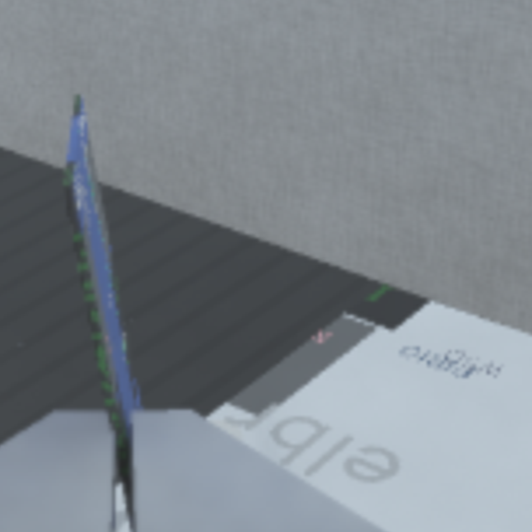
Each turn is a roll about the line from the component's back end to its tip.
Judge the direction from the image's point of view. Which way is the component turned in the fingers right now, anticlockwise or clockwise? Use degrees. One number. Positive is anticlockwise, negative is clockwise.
11

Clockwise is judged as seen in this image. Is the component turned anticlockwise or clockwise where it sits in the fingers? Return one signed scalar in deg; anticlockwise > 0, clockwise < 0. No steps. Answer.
11
